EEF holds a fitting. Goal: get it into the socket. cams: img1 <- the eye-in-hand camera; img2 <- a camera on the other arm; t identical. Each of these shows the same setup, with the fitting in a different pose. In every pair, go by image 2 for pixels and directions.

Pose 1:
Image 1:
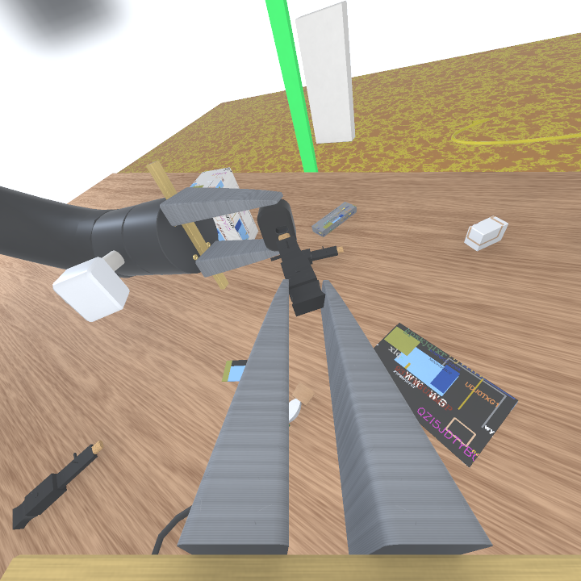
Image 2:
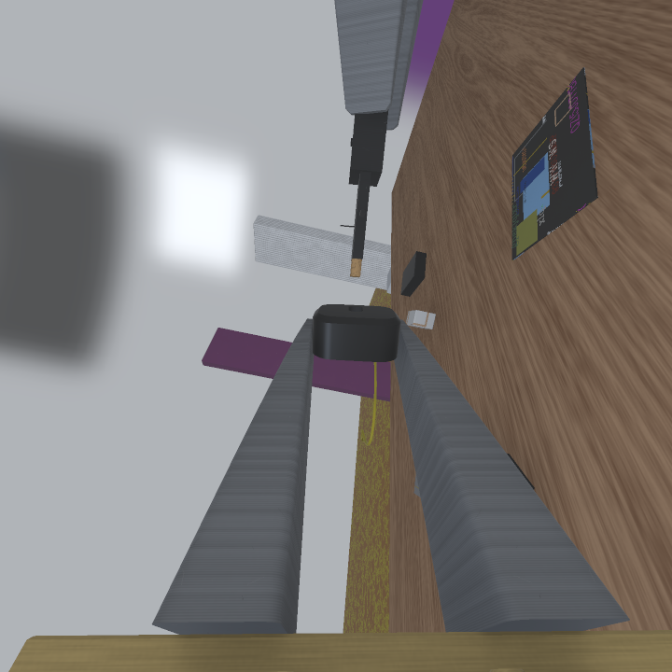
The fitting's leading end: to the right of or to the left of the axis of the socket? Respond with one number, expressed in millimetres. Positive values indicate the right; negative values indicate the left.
-1.0
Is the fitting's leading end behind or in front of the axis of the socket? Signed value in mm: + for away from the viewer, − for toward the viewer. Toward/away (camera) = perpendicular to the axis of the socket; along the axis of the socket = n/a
2.0
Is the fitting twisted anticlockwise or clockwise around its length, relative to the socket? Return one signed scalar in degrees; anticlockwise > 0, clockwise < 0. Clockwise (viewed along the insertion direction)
1
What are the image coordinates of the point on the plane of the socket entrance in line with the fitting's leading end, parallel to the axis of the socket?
(353, 307)

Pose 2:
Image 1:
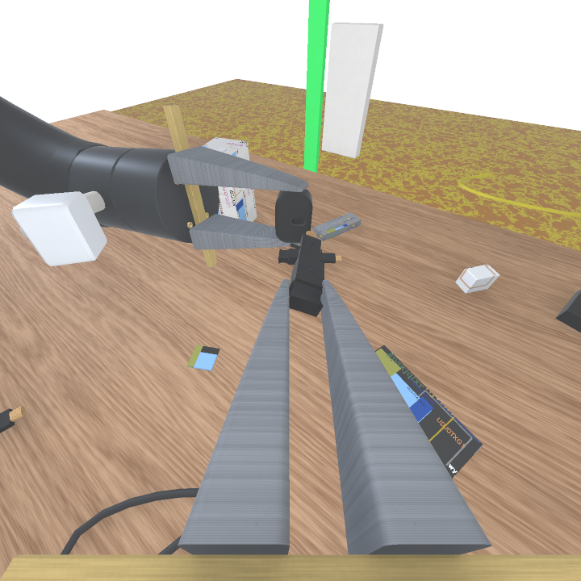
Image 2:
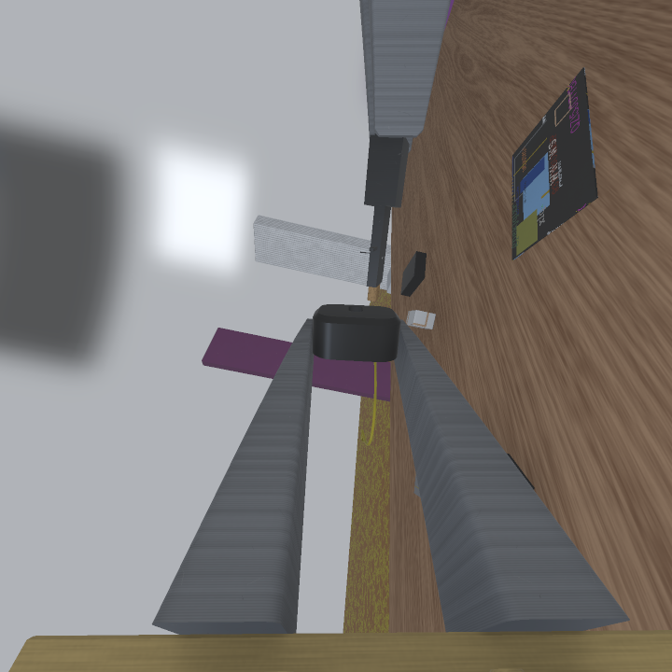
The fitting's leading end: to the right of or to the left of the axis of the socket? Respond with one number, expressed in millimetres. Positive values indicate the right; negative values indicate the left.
6.8
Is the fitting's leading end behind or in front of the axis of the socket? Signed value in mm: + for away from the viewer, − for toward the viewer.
9.6
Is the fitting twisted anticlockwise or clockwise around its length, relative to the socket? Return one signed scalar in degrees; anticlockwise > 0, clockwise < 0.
-17
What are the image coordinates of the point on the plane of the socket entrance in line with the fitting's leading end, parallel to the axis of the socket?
(372, 304)

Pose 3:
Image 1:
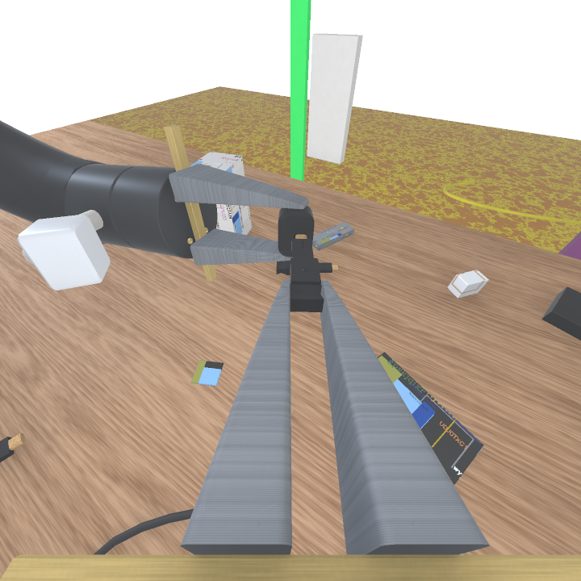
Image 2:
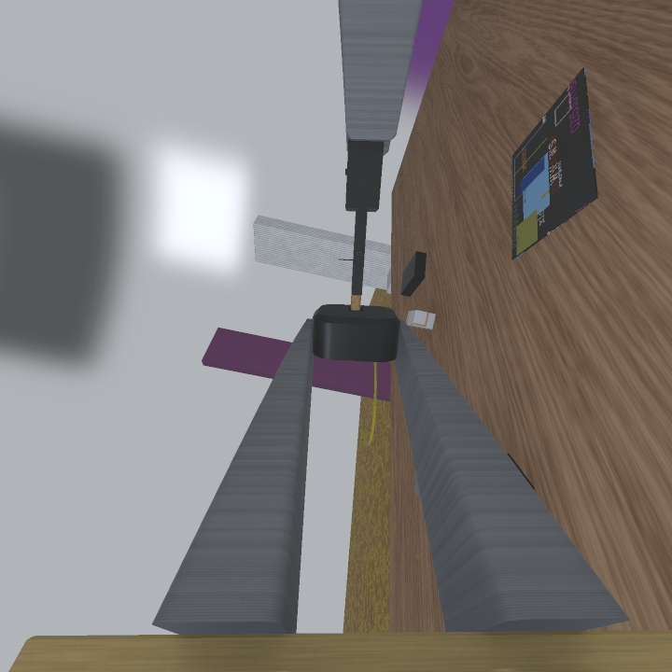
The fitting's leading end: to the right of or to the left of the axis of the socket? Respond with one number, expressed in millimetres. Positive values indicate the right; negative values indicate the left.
-0.1
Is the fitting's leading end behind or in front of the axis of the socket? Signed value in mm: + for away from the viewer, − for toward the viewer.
0.2
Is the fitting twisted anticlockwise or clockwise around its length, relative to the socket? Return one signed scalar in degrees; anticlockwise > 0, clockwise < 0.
0
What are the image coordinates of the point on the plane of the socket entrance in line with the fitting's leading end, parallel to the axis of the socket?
(355, 308)

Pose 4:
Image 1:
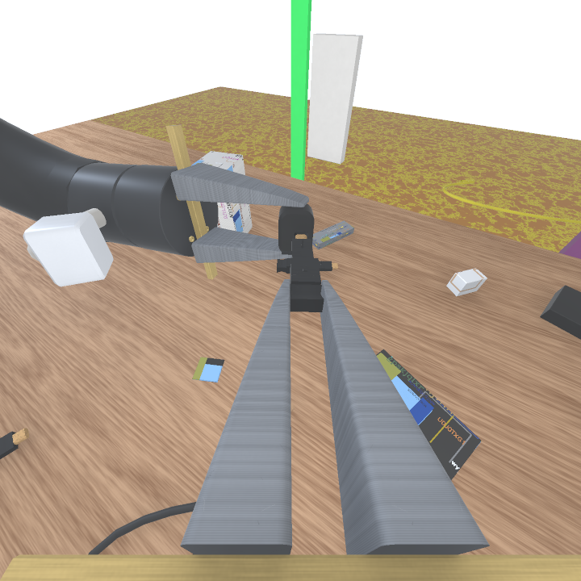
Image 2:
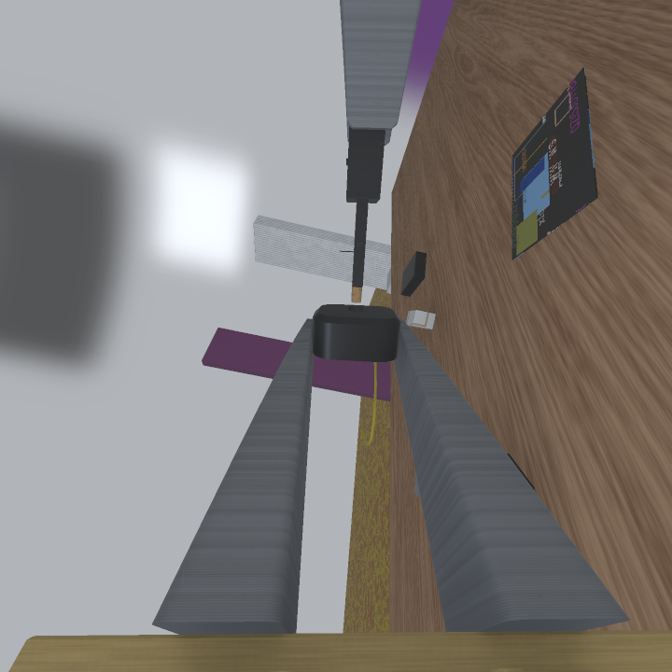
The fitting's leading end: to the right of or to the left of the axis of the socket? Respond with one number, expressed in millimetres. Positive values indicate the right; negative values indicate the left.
0.0
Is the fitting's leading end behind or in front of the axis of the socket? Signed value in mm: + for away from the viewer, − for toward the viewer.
0.0
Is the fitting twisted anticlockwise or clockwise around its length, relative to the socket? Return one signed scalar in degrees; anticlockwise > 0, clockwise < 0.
0
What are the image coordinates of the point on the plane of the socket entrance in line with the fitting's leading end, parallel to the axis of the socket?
(355, 308)

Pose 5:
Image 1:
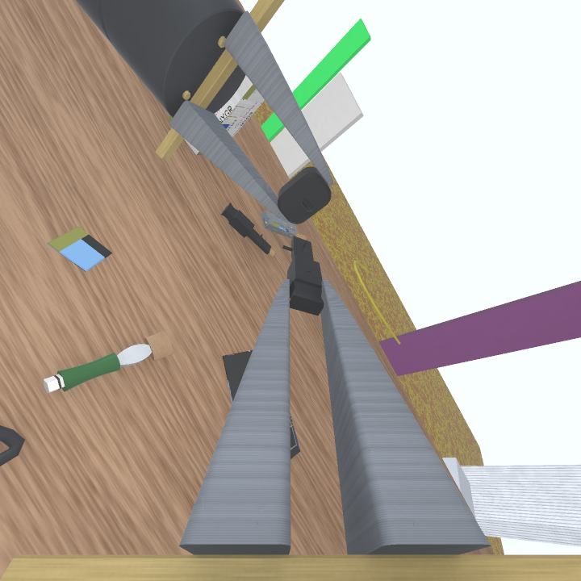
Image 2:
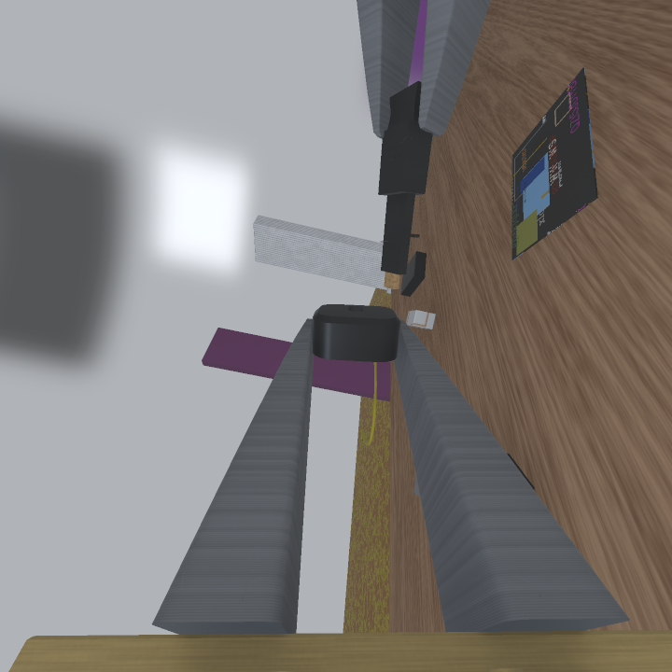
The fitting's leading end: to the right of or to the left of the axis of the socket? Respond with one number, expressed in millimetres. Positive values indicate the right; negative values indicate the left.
13.9
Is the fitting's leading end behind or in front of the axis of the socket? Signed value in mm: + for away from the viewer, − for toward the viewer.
13.4
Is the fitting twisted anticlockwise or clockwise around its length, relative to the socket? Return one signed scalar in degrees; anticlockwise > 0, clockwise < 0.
30
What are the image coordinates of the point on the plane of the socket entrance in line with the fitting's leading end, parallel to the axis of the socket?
(389, 303)
